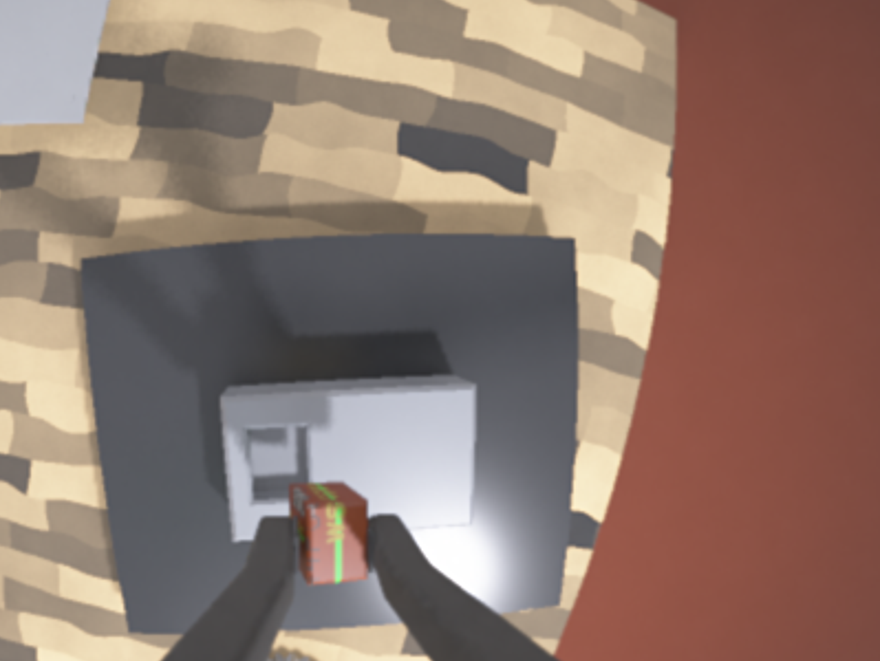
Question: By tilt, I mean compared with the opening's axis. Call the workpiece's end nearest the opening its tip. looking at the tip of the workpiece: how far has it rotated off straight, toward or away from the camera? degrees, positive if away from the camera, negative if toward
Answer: +5°
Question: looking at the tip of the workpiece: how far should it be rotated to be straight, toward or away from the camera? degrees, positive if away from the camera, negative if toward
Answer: -5°
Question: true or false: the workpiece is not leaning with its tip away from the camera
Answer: false
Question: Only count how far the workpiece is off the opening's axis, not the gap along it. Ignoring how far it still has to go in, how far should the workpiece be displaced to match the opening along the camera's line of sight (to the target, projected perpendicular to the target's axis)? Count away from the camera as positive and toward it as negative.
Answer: -8.5 mm
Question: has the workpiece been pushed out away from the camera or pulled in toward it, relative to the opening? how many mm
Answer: pushed out away from the camera, 8.5 mm
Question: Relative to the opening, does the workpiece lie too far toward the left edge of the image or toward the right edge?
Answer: It lies too far toward the right edge.
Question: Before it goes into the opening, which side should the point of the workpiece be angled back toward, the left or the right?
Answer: It should be angled back toward the right.
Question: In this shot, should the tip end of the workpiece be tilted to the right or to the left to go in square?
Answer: It should be tilted to the right.
